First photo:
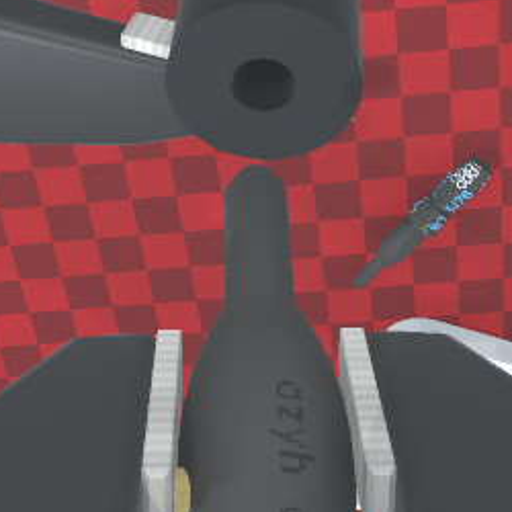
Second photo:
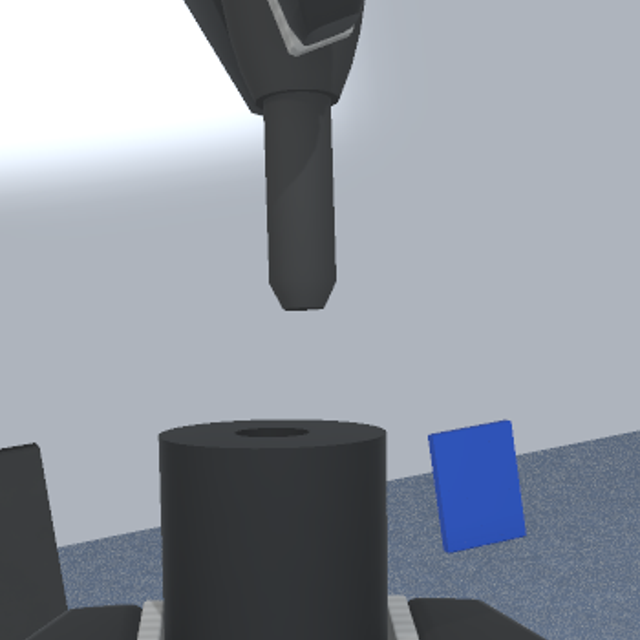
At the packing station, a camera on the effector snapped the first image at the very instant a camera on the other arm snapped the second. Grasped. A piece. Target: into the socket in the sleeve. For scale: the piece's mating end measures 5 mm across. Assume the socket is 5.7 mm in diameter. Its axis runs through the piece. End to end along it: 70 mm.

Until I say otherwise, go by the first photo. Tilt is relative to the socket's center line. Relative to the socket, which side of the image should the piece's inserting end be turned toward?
Right

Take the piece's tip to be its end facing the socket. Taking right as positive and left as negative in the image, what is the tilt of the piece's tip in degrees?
-5°

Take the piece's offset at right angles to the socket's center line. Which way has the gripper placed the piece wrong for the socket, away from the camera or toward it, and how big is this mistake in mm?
Away from the camera, 3 mm.
